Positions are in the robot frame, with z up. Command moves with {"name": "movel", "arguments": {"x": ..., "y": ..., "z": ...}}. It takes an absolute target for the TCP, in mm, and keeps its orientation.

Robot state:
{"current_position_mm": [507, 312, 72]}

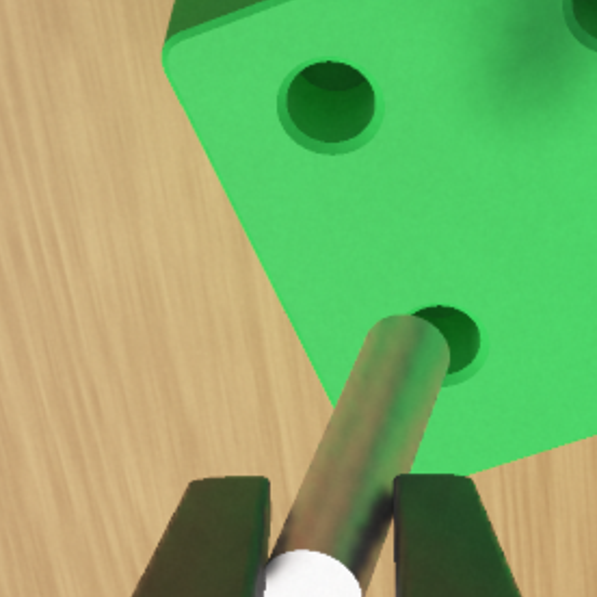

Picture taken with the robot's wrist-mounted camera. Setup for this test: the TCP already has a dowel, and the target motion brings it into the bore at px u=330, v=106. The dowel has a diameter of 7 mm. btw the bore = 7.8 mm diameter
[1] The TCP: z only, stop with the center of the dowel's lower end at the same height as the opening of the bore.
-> {"name": "movel", "arguments": {"x": 507, "y": 312, "z": 46}}
